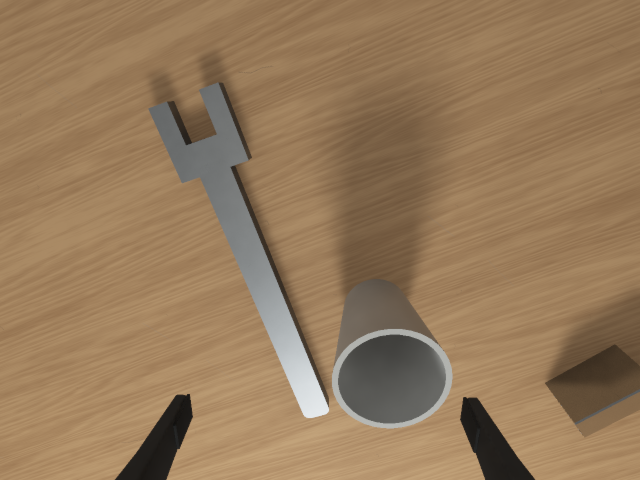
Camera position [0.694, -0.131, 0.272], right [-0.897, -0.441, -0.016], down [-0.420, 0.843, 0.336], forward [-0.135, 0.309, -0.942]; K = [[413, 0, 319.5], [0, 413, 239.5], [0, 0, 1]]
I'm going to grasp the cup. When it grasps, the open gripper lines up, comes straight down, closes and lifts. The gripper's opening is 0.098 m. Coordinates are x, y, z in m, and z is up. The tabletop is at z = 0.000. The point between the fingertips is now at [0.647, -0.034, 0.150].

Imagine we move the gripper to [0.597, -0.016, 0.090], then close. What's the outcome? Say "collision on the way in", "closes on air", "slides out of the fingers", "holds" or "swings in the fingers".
closes on air

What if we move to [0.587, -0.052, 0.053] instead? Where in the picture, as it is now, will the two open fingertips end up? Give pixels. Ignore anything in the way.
[346, 303] and [512, 304]

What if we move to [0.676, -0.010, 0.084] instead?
[161, 327] and [348, 328]
